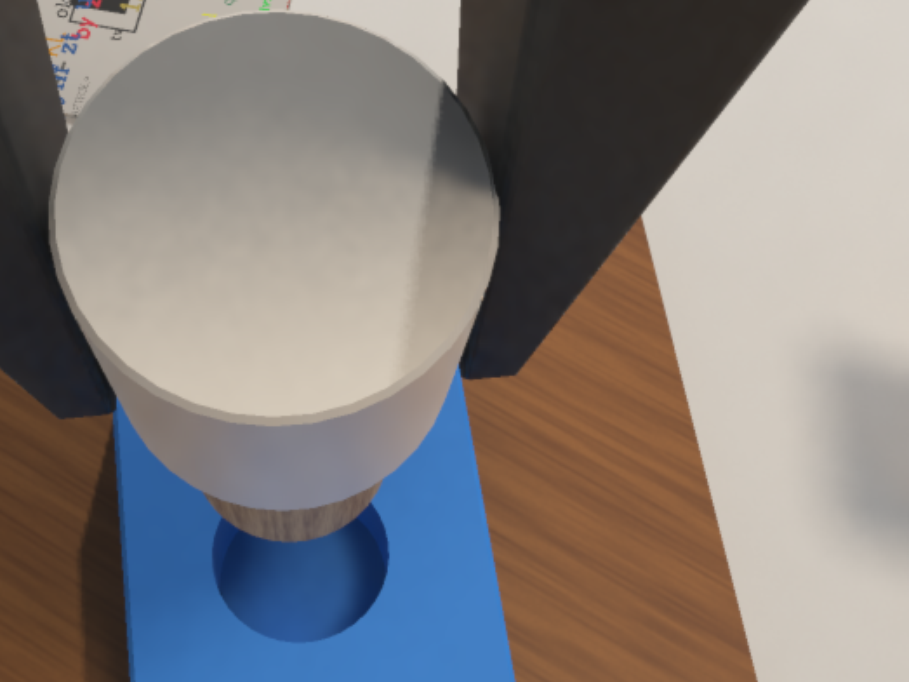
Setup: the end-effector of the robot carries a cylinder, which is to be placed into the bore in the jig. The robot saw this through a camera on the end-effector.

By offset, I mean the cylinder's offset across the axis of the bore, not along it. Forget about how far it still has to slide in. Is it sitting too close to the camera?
No
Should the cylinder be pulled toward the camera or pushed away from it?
pulled
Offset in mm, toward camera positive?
-5.6 mm
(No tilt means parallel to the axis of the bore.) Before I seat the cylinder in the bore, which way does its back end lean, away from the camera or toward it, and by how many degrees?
Toward the camera, by 6 degrees.
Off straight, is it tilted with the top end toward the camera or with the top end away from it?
Top toward
